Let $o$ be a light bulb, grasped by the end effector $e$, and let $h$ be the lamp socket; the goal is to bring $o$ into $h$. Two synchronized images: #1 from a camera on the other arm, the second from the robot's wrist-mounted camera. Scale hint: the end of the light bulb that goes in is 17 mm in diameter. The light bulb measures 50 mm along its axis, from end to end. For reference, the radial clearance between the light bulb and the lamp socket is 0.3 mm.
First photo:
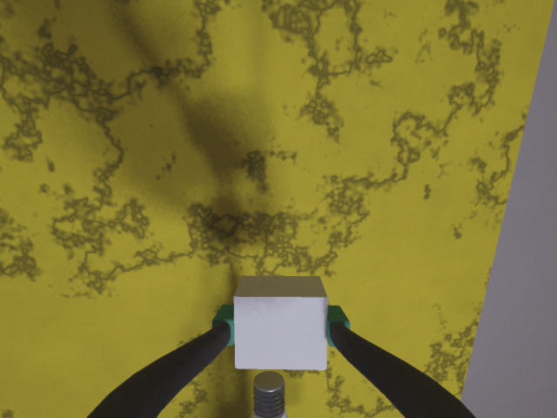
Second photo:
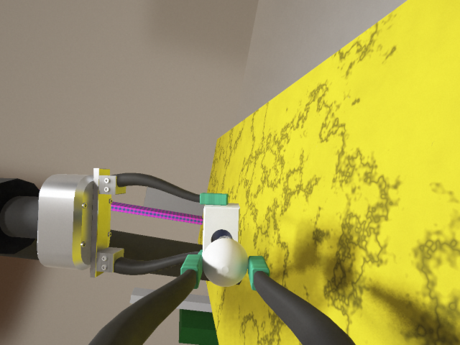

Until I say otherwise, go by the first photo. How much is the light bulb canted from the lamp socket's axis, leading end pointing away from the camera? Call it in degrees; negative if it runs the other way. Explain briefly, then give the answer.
Leading end at [269, 379]
20 mm back along its center line: [269, 414]
If it were straight, that would be at [269, 414]
The difference has a component of 0.0 px nearer to the camera
At about 1.39 px/mm, that's 0.0 / 1.39 = 0.0 mm
Its back end leans asin(0.0 / 20) = 0° that way
Answer: 0

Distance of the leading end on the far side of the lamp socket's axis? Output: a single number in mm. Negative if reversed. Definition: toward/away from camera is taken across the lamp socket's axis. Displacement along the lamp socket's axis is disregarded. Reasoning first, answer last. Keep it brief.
The first photo: leading end at [269, 379], lamp socket at [269, 352]
The second photo: leading end at [225, 246], lamp socket at [221, 240]
Let g be the gap along the axis, d the offset away from the first photo's camera, and s the offset to the right in the first photo
s ≈ -0.4 mm
In the first photo it looks 13.4 mm out along the axis: 0.86 g - 0.51 d = 13.4
In the second photo it looks 3.2 mm across the axis (right is positive): 1.0 d - 0.01 s = 3.2
Solving: g = 17.5 mm, d = 3.2 mm
Answer: 3.2

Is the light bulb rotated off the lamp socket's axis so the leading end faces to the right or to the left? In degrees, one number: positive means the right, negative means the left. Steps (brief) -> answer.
Leading end at [269, 379]
20 mm back along its center line: [269, 414]
If it were straight, that would be at [269, 414]
The difference has a component of 0.0 px to the left
At about 1.87 px/mm, that's 0.0 / 1.87 = 0.0 mm
Its back end leans asin(0.0 / 20) = 0° that way
Answer: 0
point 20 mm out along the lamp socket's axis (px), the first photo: [269, 388]
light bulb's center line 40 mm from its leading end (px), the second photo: [225, 264]
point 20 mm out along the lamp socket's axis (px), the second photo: [221, 246]
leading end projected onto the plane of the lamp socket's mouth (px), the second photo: [225, 240]
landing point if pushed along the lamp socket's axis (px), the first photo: [268, 348]
